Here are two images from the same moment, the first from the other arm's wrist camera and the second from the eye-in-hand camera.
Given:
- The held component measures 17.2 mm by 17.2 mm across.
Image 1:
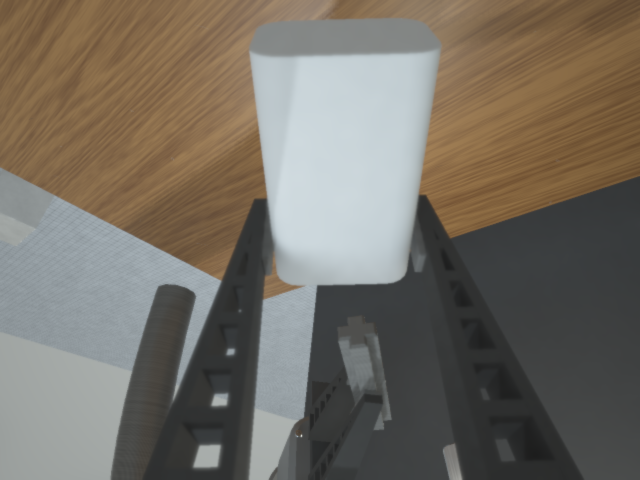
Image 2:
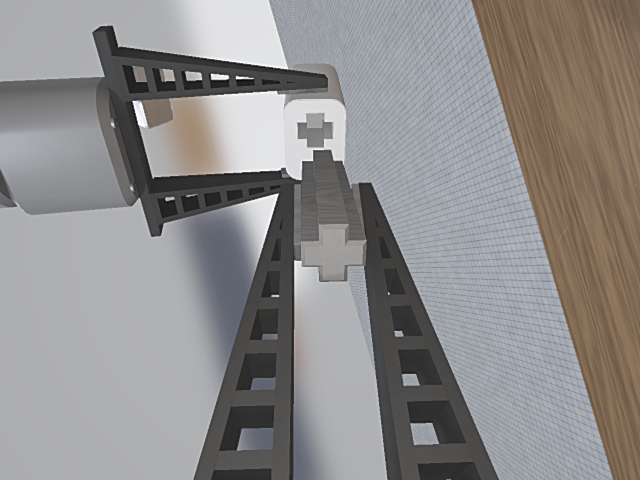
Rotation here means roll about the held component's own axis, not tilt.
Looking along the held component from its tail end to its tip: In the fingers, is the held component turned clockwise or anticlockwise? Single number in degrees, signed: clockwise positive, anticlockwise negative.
0
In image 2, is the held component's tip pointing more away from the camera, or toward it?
Away
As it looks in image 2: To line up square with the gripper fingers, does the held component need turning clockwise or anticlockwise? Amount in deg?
0 deg
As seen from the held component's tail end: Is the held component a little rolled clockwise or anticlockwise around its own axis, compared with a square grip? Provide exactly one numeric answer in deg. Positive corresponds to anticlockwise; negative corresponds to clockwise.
0
